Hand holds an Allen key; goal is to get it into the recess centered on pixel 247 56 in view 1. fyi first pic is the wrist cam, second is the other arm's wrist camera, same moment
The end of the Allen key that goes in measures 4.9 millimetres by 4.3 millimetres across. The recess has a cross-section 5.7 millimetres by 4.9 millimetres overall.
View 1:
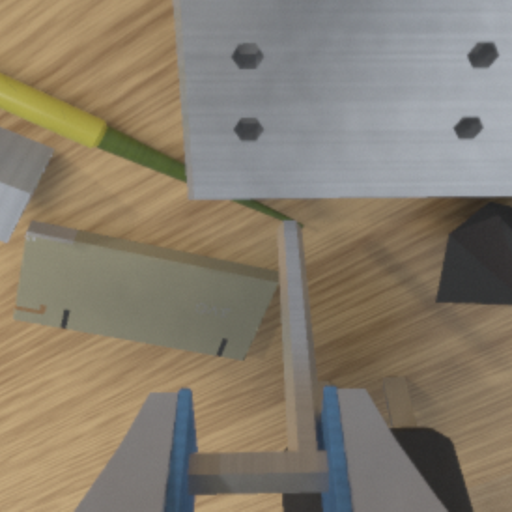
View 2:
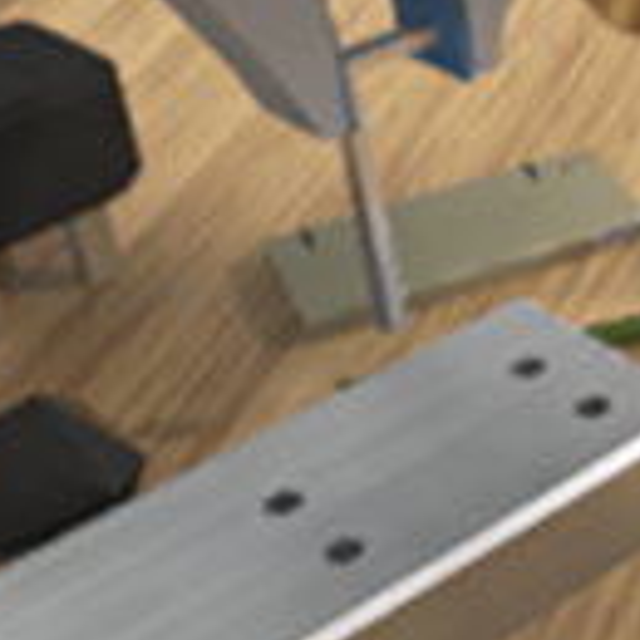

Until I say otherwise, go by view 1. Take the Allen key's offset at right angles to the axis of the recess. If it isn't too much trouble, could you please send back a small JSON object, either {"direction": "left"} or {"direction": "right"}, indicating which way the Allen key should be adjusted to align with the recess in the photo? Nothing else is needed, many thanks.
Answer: {"direction": "left"}
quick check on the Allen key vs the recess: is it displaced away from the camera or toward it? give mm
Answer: away from the camera, 38 mm
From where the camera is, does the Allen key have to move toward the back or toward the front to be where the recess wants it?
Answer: front
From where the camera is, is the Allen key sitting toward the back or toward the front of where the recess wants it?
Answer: back
